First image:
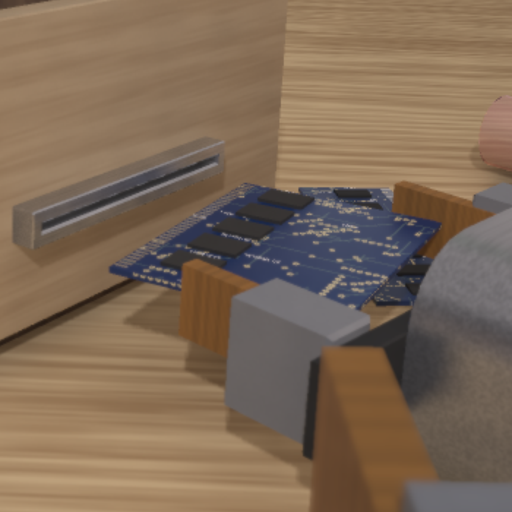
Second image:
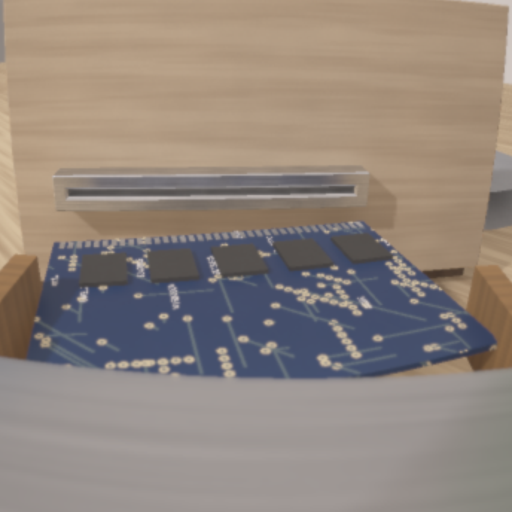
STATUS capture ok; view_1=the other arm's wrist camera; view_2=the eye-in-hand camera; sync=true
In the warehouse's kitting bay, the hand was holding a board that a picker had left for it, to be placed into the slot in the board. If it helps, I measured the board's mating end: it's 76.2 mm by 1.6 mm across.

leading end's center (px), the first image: (182, 223)
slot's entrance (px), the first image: (138, 190)
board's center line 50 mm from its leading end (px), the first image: (363, 263)
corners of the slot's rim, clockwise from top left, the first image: (47, 222), (215, 157), (215, 163), (46, 230)
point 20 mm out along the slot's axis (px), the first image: (198, 208)
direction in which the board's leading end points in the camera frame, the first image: [-0.86, -0.15, 0.49]
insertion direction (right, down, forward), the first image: [-0.78, -0.19, 0.60]
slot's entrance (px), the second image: (212, 192)
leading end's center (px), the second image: (215, 235)
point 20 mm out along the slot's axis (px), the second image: (214, 222)
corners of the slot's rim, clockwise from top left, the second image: (71, 190), (351, 186), (350, 194), (72, 197)
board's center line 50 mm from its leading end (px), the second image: (270, 357)
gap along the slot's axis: 15.1 mm
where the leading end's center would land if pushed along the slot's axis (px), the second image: (213, 212)
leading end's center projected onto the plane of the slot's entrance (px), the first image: (138, 209)
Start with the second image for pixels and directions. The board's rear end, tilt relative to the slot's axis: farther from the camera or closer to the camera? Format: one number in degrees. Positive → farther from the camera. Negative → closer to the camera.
-0.1
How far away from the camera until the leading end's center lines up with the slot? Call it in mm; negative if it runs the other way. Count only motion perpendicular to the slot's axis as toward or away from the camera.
-5.5
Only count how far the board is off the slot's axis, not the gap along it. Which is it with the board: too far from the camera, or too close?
Too far from the camera, 5.5 mm.
